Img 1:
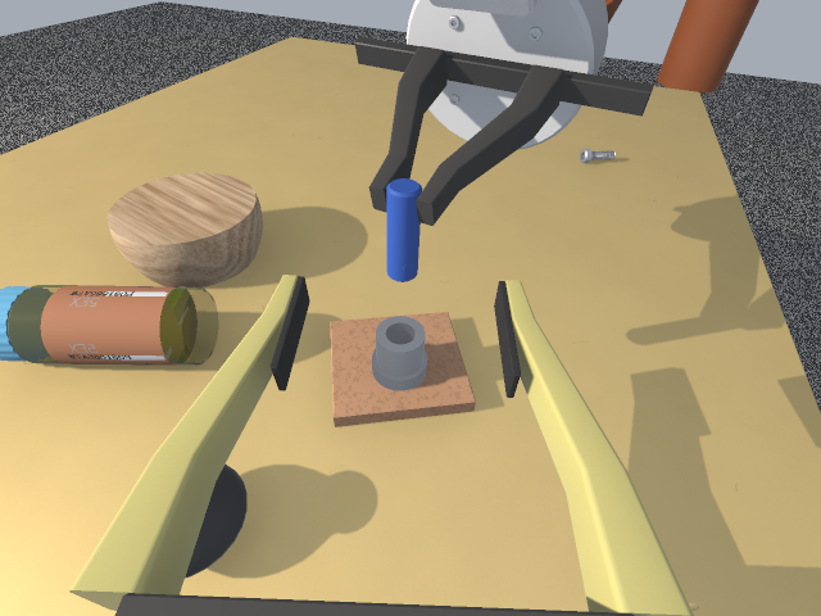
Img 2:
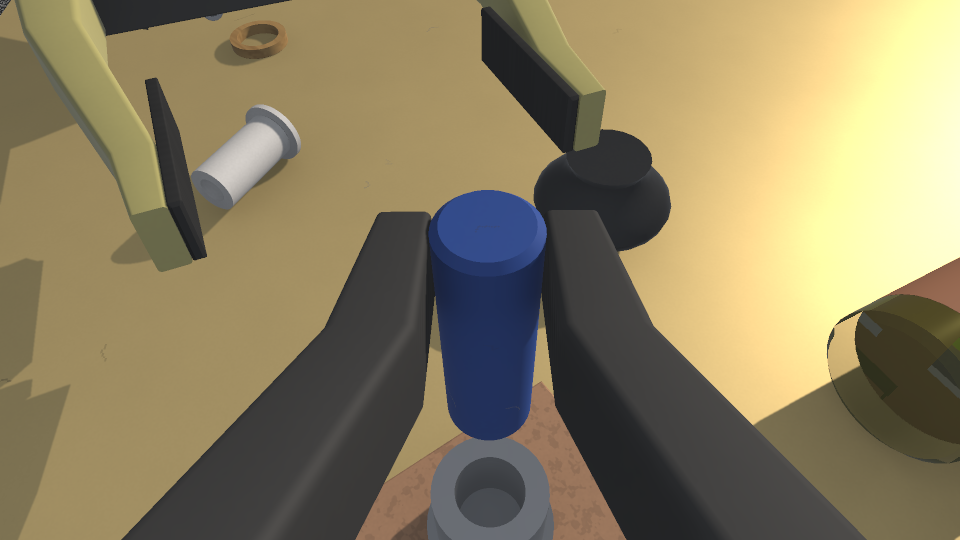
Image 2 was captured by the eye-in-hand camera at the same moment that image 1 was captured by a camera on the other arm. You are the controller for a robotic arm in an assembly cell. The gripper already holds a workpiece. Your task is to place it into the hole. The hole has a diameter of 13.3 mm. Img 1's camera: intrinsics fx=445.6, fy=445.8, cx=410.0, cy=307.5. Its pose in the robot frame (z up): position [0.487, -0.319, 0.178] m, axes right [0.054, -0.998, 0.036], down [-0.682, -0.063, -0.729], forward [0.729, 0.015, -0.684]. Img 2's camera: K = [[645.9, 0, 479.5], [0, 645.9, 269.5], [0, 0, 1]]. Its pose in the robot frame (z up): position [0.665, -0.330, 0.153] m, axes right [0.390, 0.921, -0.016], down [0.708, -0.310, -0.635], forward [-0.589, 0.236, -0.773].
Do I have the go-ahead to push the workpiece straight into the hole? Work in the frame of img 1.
Yes. It's lined up and straight, so guide it straight in.
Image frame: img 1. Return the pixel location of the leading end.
(402, 273)
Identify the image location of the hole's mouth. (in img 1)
(400, 333)
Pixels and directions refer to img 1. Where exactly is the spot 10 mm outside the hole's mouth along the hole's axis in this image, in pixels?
(401, 317)
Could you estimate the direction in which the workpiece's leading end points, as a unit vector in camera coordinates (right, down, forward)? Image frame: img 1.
[-0.03, 0.73, 0.69]
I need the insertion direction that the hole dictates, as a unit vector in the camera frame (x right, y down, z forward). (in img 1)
[-0.04, 0.73, 0.68]
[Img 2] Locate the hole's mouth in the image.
(490, 491)
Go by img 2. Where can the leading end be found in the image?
(489, 404)
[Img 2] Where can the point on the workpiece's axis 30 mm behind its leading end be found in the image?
(487, 274)
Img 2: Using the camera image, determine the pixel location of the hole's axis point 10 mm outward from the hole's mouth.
(489, 469)
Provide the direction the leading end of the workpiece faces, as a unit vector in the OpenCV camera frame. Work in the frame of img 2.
[0.01, 0.64, 0.77]
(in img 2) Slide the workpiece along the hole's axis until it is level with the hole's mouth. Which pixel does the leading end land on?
(489, 491)
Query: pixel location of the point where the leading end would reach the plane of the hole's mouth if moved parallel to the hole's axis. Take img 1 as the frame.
(400, 333)
